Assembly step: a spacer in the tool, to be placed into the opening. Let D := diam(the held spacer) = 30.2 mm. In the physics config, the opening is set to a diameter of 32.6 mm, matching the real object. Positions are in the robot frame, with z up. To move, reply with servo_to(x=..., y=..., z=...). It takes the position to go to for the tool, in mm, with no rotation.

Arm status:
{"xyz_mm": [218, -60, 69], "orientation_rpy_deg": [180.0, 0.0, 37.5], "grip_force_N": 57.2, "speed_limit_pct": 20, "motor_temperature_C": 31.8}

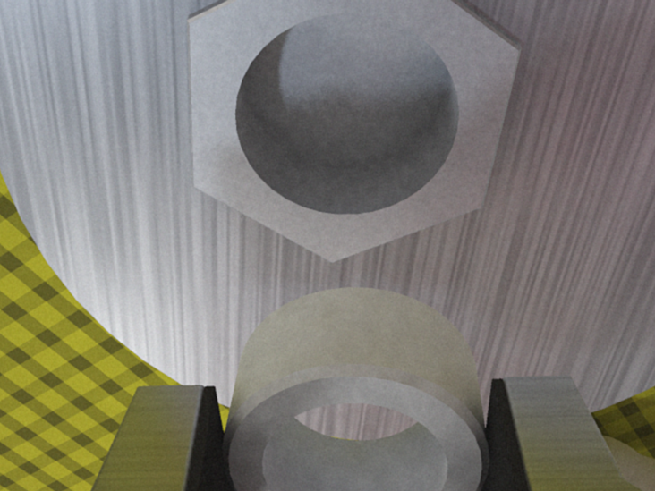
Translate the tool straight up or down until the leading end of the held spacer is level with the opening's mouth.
servo_to(x=218, y=-60, z=35)
